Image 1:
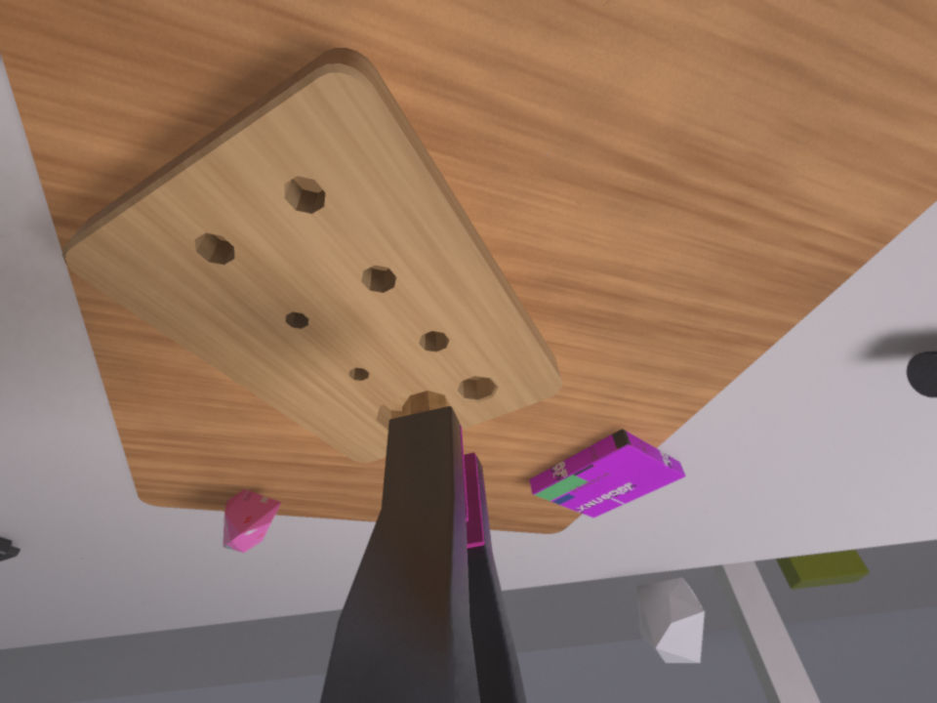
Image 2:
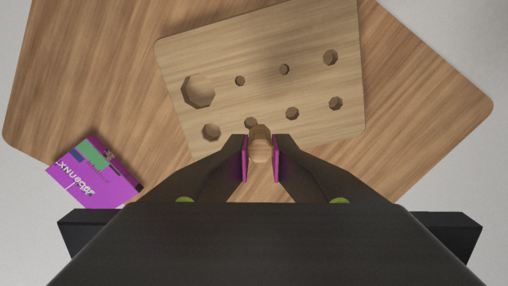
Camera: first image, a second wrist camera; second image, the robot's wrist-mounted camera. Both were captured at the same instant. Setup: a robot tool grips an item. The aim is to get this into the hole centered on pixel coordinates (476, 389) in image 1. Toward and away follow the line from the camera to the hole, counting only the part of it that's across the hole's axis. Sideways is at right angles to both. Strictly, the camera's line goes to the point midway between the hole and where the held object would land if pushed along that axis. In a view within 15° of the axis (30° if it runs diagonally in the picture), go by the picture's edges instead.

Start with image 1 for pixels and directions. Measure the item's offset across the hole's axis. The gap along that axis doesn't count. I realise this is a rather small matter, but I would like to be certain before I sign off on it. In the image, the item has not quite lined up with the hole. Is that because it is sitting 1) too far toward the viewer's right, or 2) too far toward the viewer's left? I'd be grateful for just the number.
2

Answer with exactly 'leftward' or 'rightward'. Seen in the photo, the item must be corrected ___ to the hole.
rightward

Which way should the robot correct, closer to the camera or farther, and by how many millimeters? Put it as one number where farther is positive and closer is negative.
+36 mm

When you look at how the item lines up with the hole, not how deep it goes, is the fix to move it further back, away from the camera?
Yes
